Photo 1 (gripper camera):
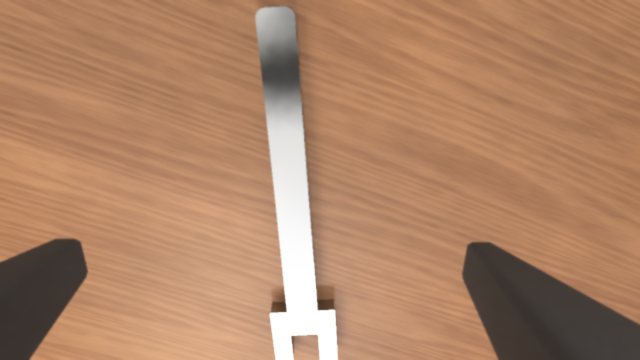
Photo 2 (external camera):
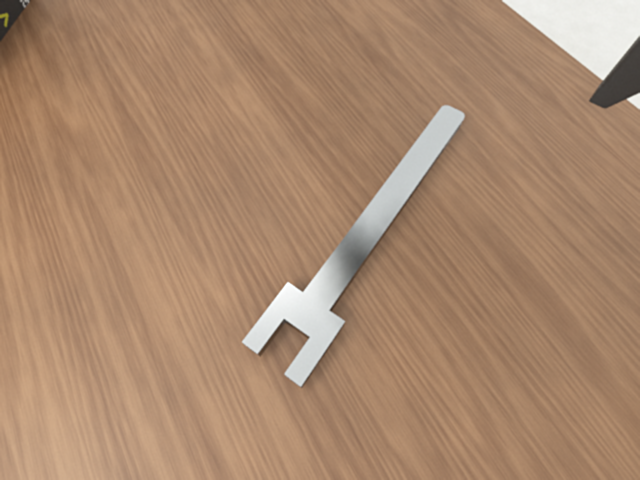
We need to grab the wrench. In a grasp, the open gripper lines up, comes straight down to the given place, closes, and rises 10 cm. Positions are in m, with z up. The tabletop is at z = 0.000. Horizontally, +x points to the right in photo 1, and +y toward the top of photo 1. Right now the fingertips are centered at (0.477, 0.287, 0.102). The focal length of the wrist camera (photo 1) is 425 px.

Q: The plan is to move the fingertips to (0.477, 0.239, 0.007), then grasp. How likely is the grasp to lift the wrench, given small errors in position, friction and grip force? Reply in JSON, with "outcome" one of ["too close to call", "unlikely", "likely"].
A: {"outcome": "too close to call"}
